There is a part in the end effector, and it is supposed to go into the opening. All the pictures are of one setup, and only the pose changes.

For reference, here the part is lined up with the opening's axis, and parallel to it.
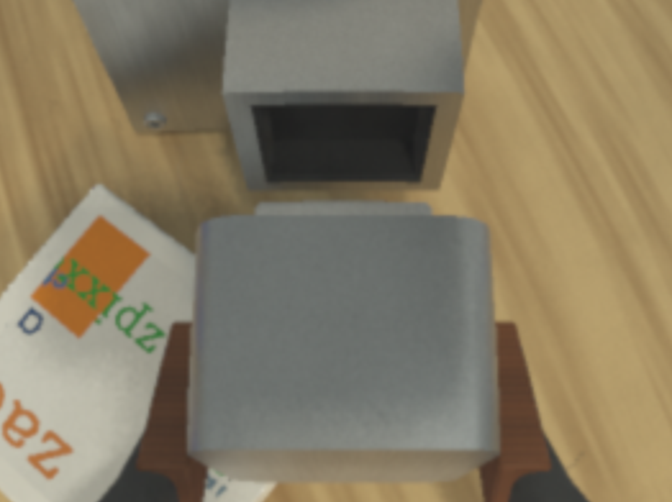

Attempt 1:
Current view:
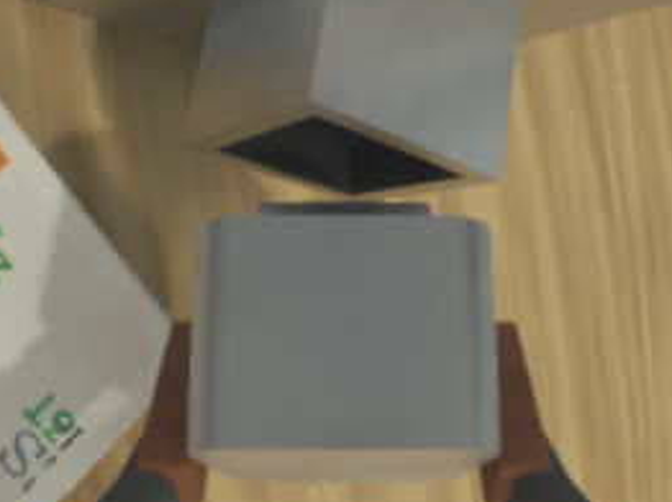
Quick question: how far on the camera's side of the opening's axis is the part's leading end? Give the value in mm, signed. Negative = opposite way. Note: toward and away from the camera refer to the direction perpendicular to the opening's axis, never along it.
-6.4

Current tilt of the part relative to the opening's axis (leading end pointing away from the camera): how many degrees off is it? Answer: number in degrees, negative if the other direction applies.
+10.0

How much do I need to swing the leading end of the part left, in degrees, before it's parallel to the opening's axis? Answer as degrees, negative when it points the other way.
-8.2

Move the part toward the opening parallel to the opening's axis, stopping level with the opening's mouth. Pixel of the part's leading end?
[352, 177]

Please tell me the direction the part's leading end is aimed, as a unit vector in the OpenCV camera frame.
[0.00, -0.97, 0.22]

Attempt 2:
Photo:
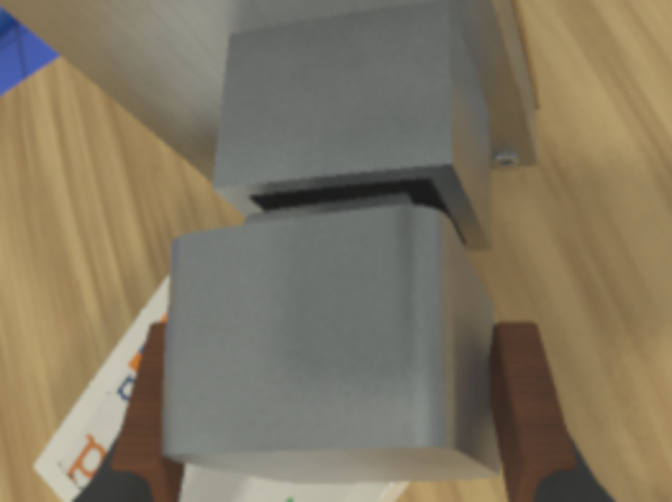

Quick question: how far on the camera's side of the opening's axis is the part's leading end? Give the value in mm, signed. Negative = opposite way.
-0.6

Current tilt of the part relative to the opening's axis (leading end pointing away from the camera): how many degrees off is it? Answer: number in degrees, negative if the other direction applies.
+1.1

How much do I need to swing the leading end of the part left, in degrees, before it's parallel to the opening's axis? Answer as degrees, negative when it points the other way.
-2.0

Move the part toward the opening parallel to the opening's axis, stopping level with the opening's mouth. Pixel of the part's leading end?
[350, 221]

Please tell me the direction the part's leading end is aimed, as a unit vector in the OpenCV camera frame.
[0.00, -0.97, 0.22]

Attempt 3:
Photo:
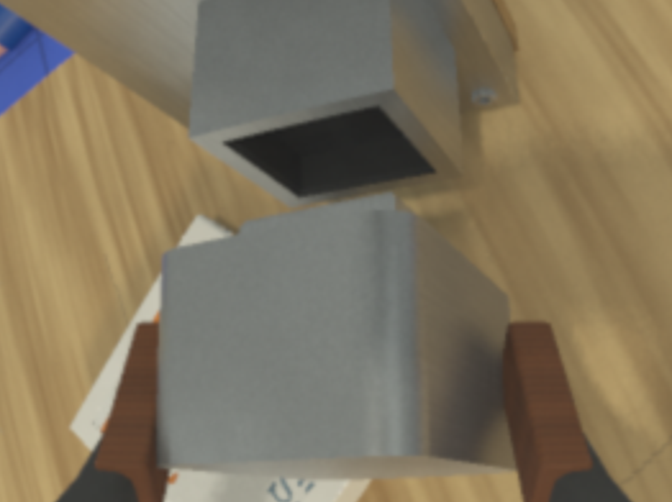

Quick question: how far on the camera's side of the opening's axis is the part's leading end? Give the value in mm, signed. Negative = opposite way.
+5.0

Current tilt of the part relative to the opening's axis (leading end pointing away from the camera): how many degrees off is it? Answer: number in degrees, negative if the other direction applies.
0.0

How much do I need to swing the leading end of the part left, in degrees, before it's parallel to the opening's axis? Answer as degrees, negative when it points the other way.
0.0

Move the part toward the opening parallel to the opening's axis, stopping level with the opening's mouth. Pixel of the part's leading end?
[349, 142]

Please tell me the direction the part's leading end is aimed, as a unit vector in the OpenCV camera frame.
[-0.01, -0.98, 0.19]
